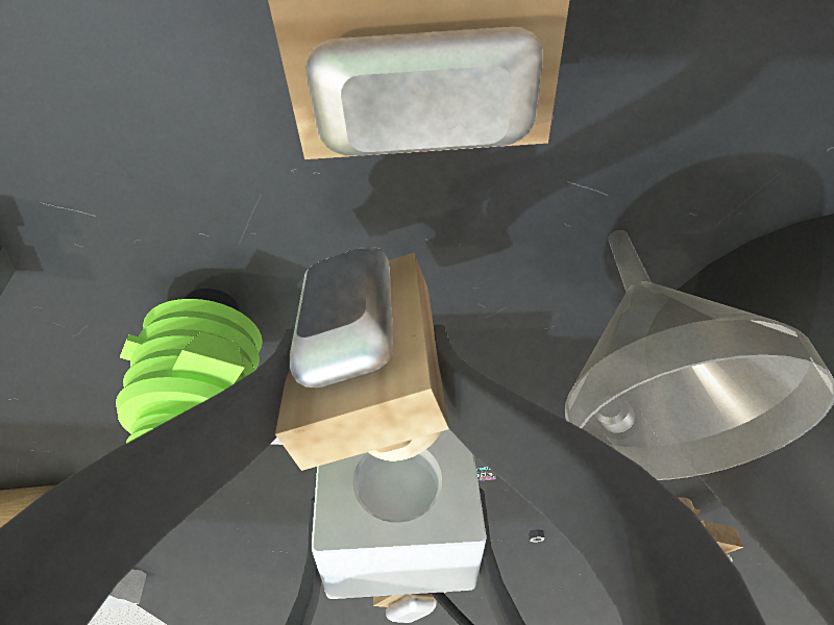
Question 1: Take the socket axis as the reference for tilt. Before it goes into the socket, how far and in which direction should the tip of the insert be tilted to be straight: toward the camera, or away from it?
9.7° away from the camera
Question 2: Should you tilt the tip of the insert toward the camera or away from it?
away
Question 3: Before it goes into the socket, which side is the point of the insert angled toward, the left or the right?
It's angled toward the right.
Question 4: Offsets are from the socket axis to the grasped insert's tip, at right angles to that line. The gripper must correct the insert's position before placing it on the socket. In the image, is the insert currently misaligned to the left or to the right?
To the right
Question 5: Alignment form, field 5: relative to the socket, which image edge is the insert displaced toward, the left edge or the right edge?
Right edge
